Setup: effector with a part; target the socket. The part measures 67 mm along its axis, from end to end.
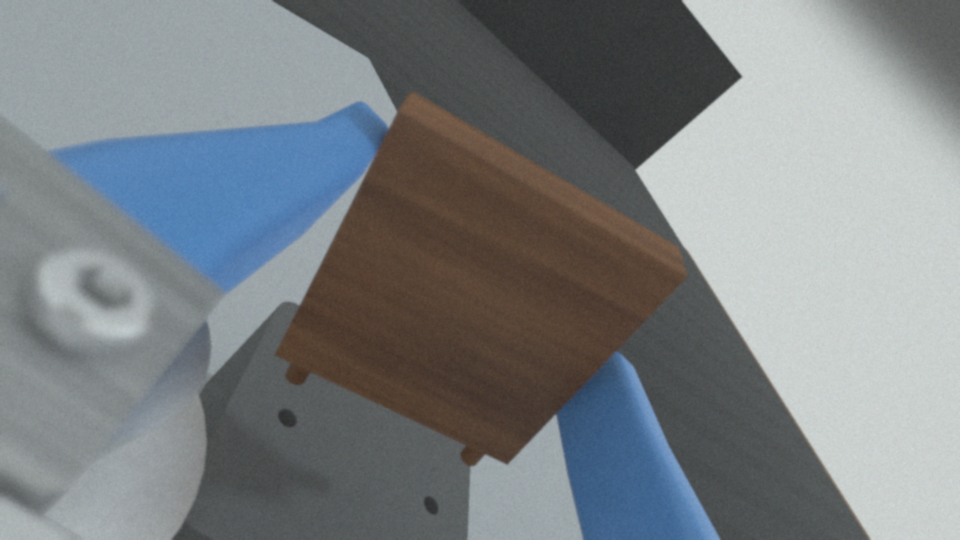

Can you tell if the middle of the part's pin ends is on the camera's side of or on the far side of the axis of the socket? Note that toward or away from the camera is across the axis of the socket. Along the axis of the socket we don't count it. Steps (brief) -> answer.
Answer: Leading end at (383,419), socket at (363,463)
Gap along the axis ≈ 15.9 mm
Pushed straight in, it lands at (340,456)
Its miss has a component of 13.1 px towards the camera
Scale that way ≈ 3.09 px/mm
Offset = 13.1 / 3.09 = 4.2 mm
Answer: camera's side

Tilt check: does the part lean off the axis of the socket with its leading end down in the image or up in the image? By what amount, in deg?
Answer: down, 10 deg

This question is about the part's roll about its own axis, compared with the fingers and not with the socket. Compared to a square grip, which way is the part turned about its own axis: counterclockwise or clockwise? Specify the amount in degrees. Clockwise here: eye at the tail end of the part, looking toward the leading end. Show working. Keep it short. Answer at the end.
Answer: Across its leading end, its midline runs from (285,373) to (476,462)
Square in the fingers, that would run from (286,371) to (475,465)
So it's rolled about 2° counterclockwise
Answer: counterclockwise, 2 deg

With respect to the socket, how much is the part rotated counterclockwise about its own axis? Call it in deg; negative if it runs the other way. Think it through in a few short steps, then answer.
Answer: Across its leading end, its midline runs from (285,373) to (476,462)
Matched to the socket, that would run from (283,377) to (476,458)
So it's rolled about 3° clockwise
Answer: -3

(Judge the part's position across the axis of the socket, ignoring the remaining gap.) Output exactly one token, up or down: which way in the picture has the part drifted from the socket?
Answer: up

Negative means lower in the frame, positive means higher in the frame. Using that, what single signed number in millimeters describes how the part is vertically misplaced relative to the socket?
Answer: +4.7 mm

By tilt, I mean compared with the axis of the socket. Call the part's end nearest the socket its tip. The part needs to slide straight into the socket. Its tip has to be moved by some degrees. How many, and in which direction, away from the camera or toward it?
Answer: 10 degrees, toward the camera.

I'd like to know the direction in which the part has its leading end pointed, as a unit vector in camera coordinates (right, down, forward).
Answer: [-0.49, 0.70, 0.53]

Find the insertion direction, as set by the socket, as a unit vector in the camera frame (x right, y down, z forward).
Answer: [-0.68, 0.61, 0.40]

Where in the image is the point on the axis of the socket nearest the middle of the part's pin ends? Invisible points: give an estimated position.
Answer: (406,428)

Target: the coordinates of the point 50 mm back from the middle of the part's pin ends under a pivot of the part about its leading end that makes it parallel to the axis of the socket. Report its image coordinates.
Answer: (550,279)
